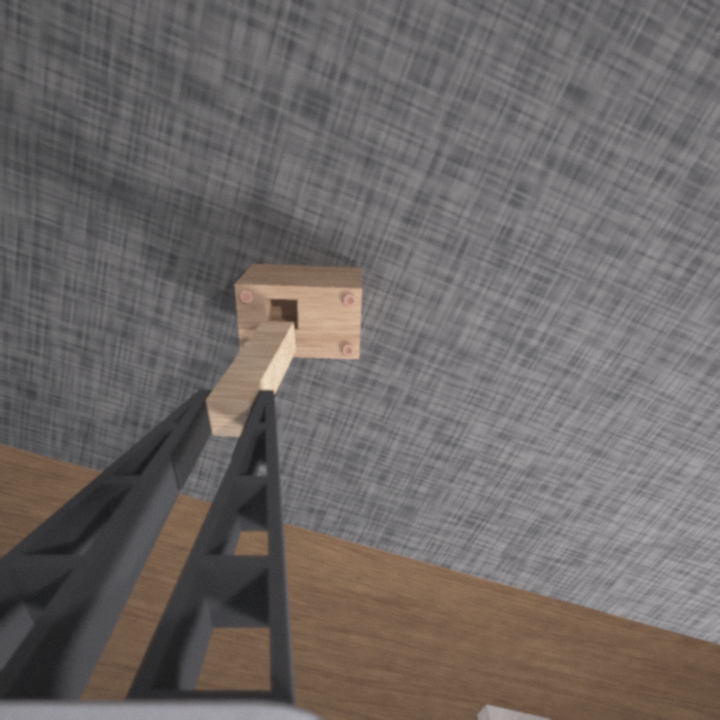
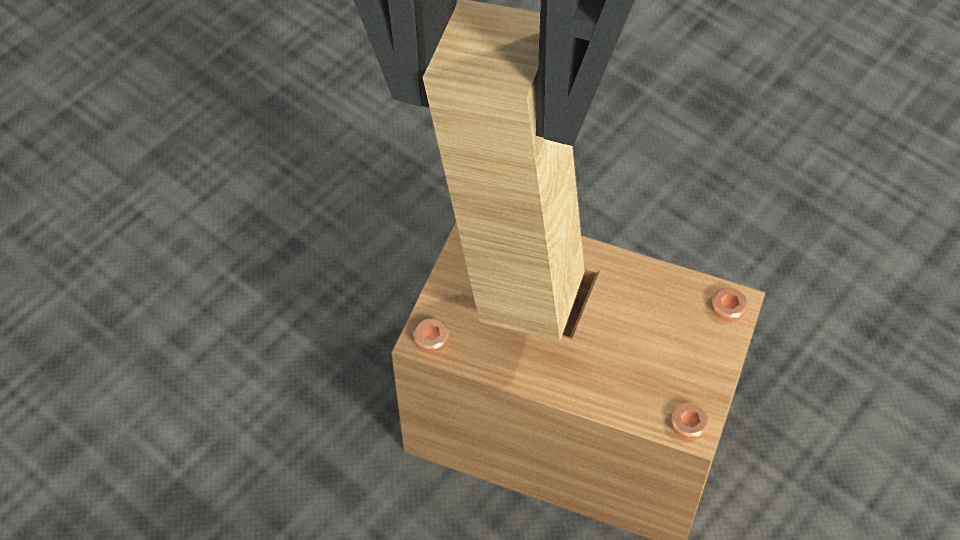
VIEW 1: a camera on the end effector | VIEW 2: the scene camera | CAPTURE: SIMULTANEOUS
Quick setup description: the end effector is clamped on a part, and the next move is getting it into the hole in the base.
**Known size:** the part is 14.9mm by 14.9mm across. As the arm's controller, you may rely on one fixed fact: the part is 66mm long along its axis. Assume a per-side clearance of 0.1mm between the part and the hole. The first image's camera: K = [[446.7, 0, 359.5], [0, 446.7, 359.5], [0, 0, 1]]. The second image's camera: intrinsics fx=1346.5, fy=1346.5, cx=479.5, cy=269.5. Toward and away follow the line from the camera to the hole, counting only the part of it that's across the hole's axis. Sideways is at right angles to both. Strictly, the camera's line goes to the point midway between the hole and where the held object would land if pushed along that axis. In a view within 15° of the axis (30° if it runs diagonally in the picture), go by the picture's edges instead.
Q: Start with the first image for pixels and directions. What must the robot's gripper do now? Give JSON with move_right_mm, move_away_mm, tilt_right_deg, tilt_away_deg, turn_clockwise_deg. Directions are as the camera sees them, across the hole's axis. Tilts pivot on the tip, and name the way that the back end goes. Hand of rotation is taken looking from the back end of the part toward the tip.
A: {"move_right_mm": -3.1, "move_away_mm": -6.9, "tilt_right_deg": 3, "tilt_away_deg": -5, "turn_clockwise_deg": 2}
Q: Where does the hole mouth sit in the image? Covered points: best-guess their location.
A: [281, 314]
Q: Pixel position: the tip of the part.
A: [279, 336]
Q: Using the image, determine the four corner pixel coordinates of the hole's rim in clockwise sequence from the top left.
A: [264, 298], [296, 299], [297, 329], [266, 328]
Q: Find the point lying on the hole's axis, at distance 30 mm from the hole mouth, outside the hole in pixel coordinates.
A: [270, 338]
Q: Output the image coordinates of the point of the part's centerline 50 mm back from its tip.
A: [245, 393]
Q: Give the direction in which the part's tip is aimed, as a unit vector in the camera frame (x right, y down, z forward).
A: [0.09, -0.48, 0.87]
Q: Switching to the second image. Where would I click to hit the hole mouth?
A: [545, 290]
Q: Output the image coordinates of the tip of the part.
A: [532, 296]
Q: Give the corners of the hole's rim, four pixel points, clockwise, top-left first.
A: [521, 247], [596, 271], [570, 335], [492, 310]
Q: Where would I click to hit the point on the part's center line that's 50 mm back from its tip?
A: [503, 120]
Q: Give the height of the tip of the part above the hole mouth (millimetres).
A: 9.1 mm
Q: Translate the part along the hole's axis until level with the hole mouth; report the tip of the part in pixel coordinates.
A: [531, 323]
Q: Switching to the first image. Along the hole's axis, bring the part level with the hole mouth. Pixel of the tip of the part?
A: [282, 329]
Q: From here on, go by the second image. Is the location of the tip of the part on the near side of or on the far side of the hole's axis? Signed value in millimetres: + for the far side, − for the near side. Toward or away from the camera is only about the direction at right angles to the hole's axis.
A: -7.3
